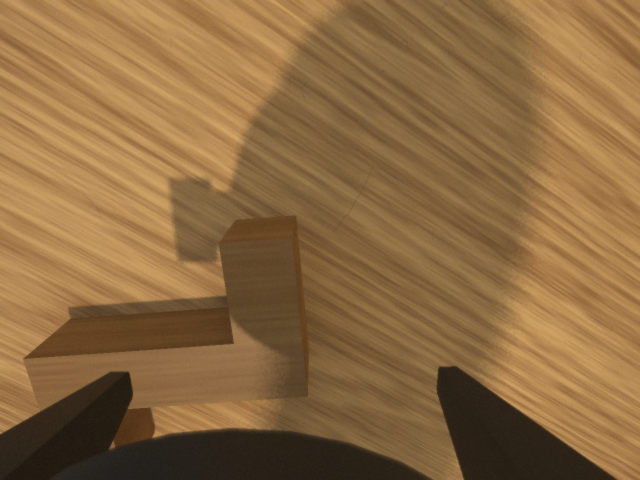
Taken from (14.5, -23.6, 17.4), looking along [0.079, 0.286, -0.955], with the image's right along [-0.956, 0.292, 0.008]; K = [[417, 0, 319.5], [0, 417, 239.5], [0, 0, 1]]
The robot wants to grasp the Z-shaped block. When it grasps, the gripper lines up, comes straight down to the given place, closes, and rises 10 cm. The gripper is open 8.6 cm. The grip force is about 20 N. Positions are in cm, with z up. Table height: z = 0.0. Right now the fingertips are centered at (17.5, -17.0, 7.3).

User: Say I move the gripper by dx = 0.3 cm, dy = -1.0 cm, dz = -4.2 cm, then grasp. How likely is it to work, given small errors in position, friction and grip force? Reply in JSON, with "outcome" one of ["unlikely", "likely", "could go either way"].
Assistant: {"outcome": "could go either way"}

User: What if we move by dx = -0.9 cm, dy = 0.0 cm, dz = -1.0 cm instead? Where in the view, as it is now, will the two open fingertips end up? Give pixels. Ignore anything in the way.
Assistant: (172, 354) and (456, 350)

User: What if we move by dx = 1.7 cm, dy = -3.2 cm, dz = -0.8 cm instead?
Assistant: (39, 289) and (345, 284)
